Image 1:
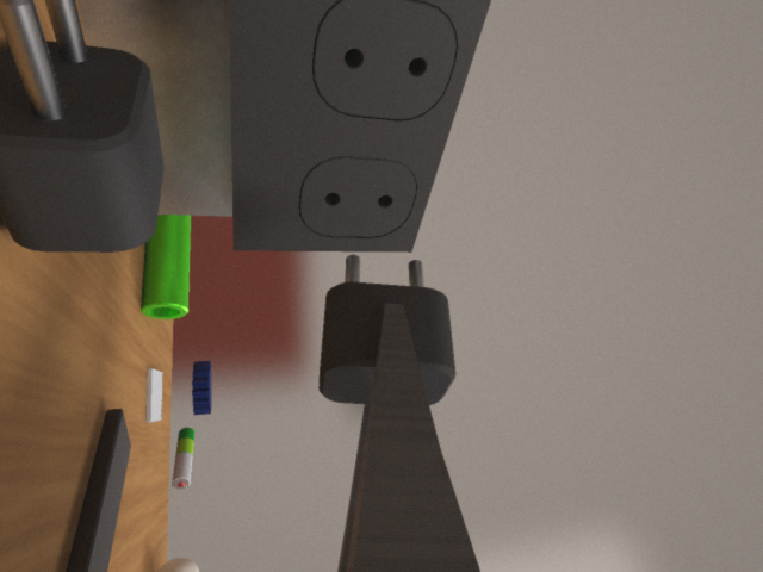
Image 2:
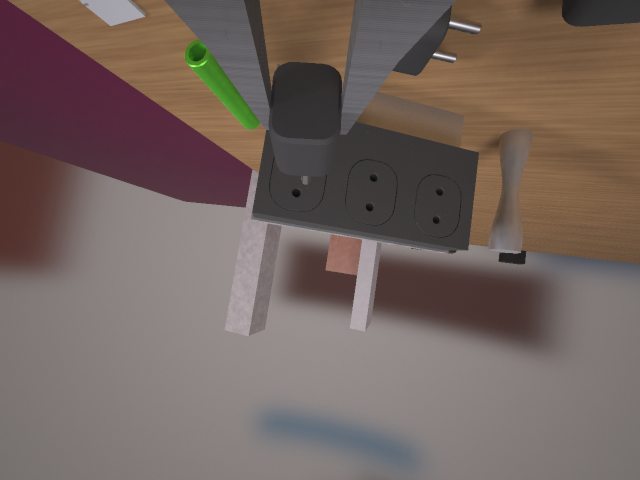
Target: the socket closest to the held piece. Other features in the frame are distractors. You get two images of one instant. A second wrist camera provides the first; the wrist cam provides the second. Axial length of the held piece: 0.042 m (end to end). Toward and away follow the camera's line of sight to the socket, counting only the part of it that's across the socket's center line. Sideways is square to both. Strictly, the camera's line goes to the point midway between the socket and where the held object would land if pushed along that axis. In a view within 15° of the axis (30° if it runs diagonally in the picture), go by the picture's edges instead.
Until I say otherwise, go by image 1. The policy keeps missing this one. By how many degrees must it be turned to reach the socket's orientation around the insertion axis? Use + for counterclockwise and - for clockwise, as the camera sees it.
-5°
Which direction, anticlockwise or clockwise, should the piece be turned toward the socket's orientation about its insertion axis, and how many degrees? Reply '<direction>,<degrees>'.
clockwise,5
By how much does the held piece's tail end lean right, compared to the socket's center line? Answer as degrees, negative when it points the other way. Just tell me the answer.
-14
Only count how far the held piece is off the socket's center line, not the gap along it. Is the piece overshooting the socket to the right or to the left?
right
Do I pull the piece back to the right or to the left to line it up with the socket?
left
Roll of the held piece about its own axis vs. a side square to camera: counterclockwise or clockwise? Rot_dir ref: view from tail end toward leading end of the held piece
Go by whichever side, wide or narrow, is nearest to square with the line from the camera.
Clockwise
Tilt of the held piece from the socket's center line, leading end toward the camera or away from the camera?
Toward
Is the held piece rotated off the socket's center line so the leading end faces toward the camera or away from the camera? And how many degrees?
Toward, 5 degrees
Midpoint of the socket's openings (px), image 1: x=358, y=200
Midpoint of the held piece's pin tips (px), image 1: x=384, y=260
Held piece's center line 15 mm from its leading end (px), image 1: x=384, y=301
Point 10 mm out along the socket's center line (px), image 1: x=364, y=217
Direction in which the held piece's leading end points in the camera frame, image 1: [0.00, -0.80, 0.60]
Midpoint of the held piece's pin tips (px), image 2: x=306, y=163
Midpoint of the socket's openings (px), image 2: x=298, y=177
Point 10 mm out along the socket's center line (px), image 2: x=301, y=172
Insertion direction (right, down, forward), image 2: [-0.19, 0.05, 0.98]
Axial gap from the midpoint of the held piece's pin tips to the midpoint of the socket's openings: 32 mm
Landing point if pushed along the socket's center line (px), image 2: x=299, y=180
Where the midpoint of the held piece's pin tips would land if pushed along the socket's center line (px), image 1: x=363, y=199
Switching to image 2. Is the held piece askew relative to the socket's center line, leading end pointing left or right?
Right
